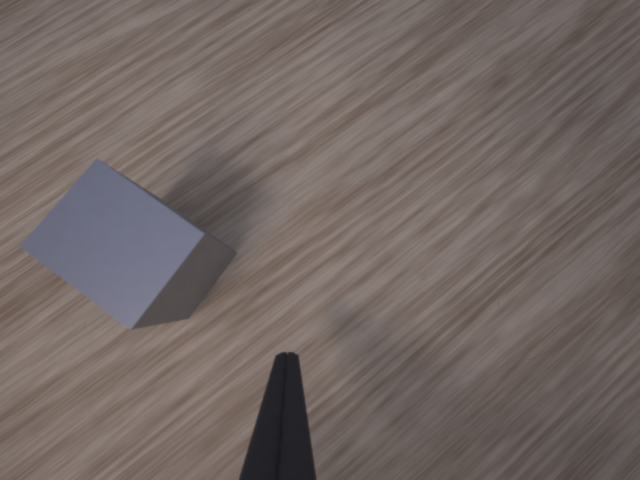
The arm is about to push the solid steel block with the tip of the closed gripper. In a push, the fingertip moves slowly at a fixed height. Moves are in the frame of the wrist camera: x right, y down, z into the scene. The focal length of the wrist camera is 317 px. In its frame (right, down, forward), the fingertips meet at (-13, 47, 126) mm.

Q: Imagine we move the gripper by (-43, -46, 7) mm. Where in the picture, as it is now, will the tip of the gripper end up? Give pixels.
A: (187, 242)

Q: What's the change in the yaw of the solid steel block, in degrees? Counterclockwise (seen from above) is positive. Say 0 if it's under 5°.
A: 15

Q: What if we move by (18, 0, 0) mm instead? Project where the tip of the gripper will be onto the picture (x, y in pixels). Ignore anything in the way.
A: (334, 358)

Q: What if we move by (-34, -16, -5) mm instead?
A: (198, 321)

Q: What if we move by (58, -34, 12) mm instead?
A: (424, 269)

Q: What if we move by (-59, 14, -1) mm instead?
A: (138, 394)
